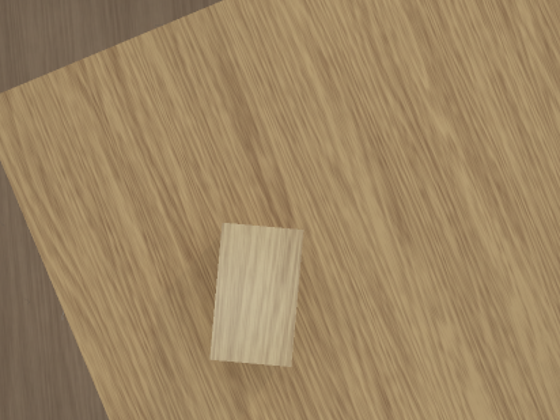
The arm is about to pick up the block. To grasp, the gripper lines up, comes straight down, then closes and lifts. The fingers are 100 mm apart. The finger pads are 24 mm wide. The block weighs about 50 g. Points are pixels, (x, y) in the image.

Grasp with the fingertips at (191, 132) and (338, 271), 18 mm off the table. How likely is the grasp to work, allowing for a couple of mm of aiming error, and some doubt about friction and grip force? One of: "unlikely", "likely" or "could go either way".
unlikely
